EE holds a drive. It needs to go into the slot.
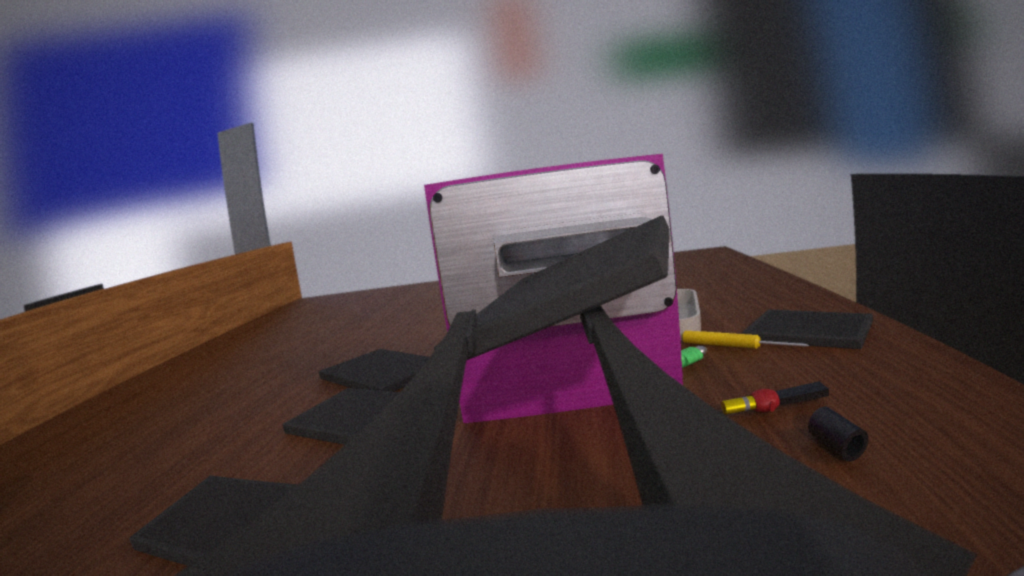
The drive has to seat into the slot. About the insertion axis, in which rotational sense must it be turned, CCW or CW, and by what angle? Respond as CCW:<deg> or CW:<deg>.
CW:19
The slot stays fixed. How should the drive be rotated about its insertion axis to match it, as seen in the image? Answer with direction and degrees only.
clockwise 19 degrees
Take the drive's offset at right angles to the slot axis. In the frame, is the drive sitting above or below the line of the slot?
Below
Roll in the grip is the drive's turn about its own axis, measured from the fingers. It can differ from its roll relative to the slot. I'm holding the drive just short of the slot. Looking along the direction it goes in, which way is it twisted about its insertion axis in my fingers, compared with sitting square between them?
Counterclockwise
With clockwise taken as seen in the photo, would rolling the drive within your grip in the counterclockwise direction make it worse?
Yes
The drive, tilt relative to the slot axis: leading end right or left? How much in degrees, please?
16 degrees right
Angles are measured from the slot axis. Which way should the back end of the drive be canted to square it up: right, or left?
It should be canted right.
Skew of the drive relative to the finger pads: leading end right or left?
right
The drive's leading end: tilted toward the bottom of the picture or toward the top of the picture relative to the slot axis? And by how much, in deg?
3 degrees up
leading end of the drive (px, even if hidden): (593, 255)
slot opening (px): (580, 248)
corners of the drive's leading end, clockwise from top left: (523, 280), (662, 217), (667, 229), (529, 290)
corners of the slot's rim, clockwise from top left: (498, 245), (657, 225), (659, 252), (502, 273)
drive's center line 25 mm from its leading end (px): (584, 266)
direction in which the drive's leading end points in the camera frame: [0.29, -0.23, 0.93]
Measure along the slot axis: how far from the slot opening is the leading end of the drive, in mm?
Unclear when looking along the axis: probably 13 to 39 mm. A look from the side would help.
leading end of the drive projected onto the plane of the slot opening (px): (588, 250)
